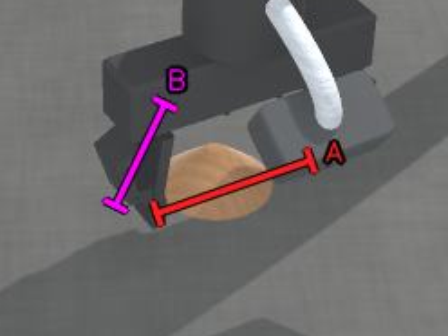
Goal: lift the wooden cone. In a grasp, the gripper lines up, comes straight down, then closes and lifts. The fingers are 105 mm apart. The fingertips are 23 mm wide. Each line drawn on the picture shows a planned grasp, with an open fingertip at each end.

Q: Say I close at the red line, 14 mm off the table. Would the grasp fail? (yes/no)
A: yes
